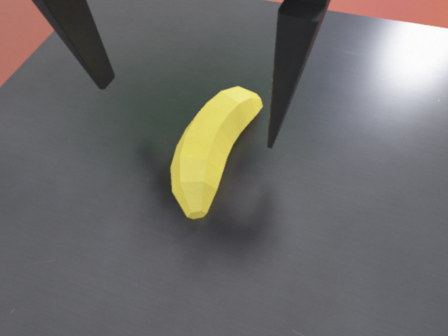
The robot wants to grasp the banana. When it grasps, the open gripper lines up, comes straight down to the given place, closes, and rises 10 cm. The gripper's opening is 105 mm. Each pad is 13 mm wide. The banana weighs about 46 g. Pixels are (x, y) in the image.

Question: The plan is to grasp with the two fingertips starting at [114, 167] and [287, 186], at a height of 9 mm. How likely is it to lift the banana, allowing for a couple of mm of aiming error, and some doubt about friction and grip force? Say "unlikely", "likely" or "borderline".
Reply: likely
